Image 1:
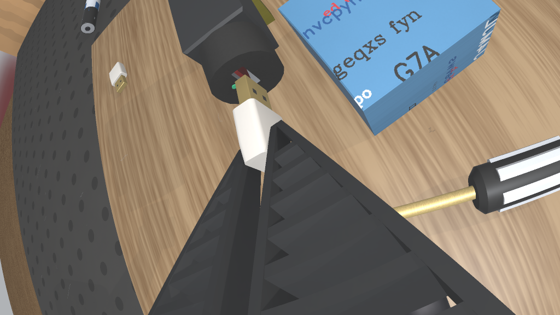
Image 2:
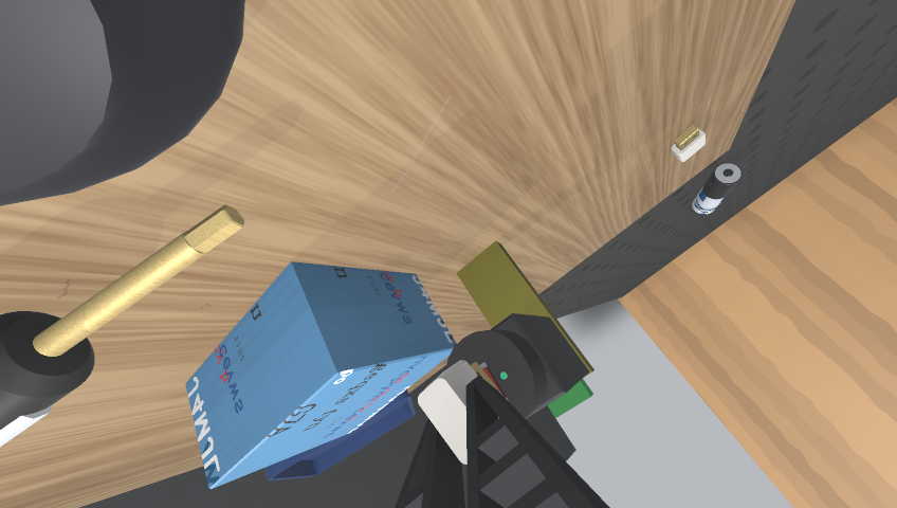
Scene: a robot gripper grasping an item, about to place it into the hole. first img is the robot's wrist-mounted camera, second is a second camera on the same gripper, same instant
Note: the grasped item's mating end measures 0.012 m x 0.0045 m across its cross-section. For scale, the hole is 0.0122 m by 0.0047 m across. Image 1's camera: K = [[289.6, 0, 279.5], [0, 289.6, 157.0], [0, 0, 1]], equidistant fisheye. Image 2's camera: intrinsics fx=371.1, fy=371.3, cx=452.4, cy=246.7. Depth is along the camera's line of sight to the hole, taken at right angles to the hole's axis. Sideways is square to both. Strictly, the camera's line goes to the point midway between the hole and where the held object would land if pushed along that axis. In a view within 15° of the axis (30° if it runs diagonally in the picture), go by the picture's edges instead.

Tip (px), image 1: (251, 85)
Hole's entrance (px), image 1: (246, 77)
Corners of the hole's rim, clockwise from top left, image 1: (231, 74), (242, 66), (260, 80), (250, 87)
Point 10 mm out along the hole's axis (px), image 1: (256, 100)
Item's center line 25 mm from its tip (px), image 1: (267, 149)
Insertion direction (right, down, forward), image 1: [-0.39, -0.86, 0.33]
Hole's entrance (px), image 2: (489, 385)
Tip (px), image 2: (484, 383)
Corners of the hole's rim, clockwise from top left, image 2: (472, 370), (484, 361), (508, 400), (495, 409)
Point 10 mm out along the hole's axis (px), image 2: (476, 390)
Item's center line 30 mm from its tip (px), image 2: (453, 420)
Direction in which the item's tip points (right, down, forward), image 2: [0.29, 0.11, 0.95]
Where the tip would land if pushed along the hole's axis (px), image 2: (488, 382)
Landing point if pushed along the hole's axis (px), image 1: (247, 78)

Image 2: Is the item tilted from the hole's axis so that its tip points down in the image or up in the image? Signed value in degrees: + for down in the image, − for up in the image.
-8.5

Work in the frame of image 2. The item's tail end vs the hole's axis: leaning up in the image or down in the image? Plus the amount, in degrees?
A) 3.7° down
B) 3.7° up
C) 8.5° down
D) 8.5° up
C

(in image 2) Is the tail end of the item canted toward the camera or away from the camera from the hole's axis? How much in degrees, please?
Toward, 6.8°

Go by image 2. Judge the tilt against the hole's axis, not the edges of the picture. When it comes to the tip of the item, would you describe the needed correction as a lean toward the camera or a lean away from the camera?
Toward

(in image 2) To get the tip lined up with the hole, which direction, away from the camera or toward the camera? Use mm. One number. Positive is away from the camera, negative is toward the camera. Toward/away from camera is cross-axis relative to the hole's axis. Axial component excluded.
-0.1

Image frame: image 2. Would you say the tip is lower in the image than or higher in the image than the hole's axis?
Higher

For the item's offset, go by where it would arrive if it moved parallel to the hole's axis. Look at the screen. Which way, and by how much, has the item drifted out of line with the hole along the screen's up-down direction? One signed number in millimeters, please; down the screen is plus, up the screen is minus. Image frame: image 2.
-1.0 mm

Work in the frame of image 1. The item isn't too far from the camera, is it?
Yes, it is.
